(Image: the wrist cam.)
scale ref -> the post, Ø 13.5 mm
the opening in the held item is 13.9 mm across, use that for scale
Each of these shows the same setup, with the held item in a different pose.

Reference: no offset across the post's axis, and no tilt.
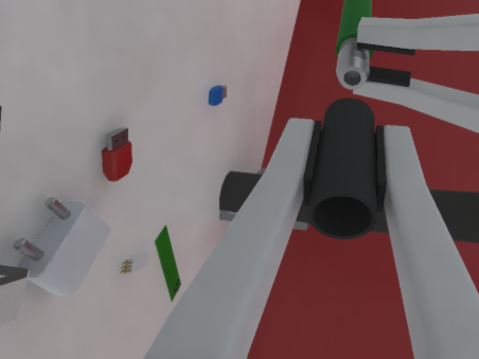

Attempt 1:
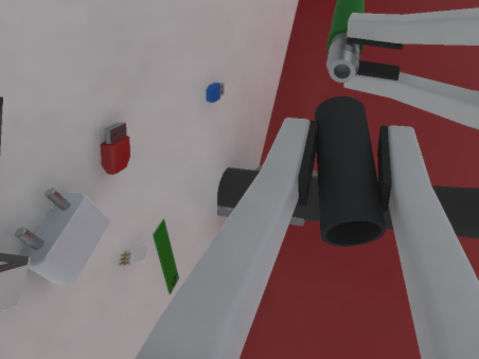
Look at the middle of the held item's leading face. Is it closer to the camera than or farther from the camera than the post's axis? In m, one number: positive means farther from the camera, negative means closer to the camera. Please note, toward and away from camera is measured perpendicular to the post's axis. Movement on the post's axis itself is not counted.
-0.0027
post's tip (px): (342, 71)
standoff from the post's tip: 0.0317 m

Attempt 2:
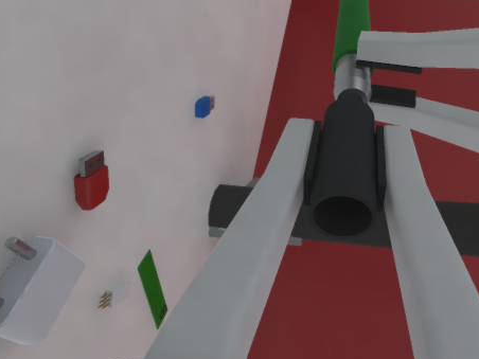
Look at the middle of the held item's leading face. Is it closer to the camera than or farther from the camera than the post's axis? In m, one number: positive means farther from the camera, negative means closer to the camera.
+0.0016
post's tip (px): (352, 101)
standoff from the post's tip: 0.0075 m
